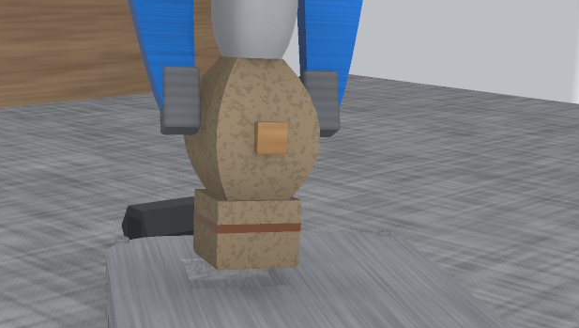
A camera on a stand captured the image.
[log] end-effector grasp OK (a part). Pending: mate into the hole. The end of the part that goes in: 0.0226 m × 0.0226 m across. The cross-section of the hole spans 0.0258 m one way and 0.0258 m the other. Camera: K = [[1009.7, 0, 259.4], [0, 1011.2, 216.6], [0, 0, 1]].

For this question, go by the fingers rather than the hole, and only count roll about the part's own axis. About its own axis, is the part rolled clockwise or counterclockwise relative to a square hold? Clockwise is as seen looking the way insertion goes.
Counterclockwise
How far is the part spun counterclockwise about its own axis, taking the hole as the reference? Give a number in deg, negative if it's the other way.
8
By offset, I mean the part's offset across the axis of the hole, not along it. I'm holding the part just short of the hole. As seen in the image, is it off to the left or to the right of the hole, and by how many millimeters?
To the right, 3 mm
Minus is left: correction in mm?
-3 mm
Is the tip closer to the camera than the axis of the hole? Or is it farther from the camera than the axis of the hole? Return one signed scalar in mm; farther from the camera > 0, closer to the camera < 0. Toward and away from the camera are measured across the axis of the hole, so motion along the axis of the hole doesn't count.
-10
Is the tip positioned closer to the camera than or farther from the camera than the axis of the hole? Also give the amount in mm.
10 mm closer
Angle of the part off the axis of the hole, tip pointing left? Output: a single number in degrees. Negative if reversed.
1
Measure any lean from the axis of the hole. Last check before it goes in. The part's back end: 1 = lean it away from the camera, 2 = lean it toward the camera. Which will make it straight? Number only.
2
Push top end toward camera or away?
toward
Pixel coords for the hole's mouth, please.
[232, 271]
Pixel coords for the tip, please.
[244, 260]
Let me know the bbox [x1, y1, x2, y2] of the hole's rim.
[181, 256, 287, 287]
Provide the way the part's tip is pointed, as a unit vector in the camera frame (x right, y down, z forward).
[-0.04, 0.99, 0.17]
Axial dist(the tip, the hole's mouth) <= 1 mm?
No
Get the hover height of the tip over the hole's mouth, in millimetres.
6
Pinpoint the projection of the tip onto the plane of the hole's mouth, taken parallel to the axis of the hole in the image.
[243, 282]
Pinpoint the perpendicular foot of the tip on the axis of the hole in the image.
[233, 249]
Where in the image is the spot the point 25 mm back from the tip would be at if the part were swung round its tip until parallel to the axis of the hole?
[246, 169]
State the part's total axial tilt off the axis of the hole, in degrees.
5
